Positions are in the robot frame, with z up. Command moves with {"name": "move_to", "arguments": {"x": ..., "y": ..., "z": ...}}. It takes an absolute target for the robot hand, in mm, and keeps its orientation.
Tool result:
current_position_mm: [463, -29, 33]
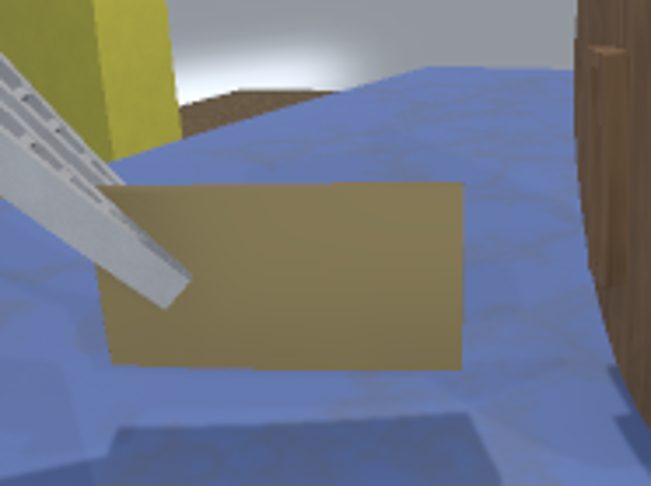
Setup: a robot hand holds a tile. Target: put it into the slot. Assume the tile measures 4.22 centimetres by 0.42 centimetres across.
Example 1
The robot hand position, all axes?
[463, -29, 33]
